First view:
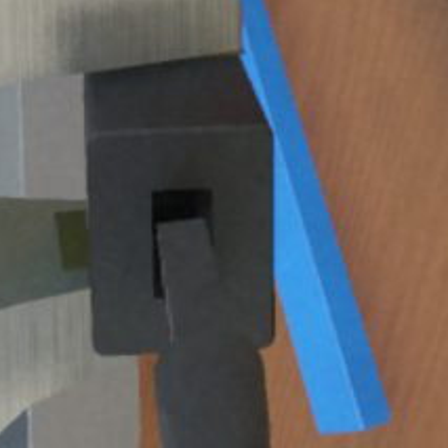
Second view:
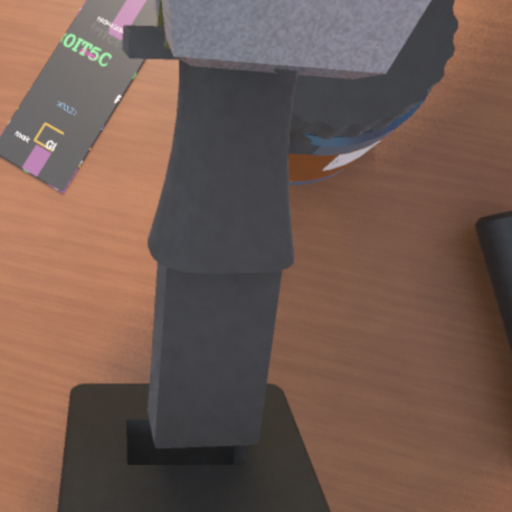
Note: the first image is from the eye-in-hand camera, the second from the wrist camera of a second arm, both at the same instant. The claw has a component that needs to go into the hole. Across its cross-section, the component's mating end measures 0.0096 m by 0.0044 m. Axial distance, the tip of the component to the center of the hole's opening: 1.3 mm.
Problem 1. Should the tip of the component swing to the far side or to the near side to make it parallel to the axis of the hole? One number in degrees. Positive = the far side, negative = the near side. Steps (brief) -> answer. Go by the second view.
If it were straight, the component would be seen about 49° from end-on
It's seen about 50° from end-on
Its back end leans 50 - 49 = 1° to the far side, so its tip points to the near side
=> 1

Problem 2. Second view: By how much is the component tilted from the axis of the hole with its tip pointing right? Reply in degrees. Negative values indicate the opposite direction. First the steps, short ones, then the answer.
Tip at (201, 430)
30 mm back along its center line: (232, 118)
If it were straight, that would be at (218, 118)
The difference has a component of 13.7 px right
At about 12.98 px/mm, that's 13.7 / 12.98 = 1.1 mm
Its back end leans asin(1.1 / 30) = 2° that way, so its tip points left
=> -2

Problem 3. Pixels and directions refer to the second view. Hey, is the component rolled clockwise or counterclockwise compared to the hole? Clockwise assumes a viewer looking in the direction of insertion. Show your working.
Across its tip, its midline runs from (153, 431) to (248, 428)
Matched to the hole, that would run from (152, 428) to (249, 431)
So it's rolled about 5° counterclockwise
=> counterclockwise

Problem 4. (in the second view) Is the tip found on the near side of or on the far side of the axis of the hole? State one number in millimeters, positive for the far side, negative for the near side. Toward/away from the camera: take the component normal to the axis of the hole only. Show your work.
The second view: tip at (201, 430), hole at (184, 441)
The first view: tip at (185, 265), hole at (182, 243)
Let g be the gap along the axis, d the offset away from the second view's camera, and s the offset to the right in the second view
s ≈ 1.5 mm
In the second view it looks 1.1 mm out along the axis: 0.74 g + 0.67 d - 0.01 s = 1.1
In the first view it looks -0.2 mm across the axis (right is positive): 0.95 d - 0.32 s = -0.2
Solving: g = 1.2 mm, d = 0.3 mm
=> 0.3

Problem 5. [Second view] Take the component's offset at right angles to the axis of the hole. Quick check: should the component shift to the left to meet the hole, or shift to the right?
It should shift to the left.

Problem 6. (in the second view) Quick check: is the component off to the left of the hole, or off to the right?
It's off to the right.
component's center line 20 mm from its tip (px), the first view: (213, 412)
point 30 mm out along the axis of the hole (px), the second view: (198, 134)
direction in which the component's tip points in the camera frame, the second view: [-0.04, 0.95, 0.32]
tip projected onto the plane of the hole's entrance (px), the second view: (200, 440)
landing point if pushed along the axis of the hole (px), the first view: (183, 258)

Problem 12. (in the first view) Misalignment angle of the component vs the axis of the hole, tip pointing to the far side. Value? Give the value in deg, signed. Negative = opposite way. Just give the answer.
-2
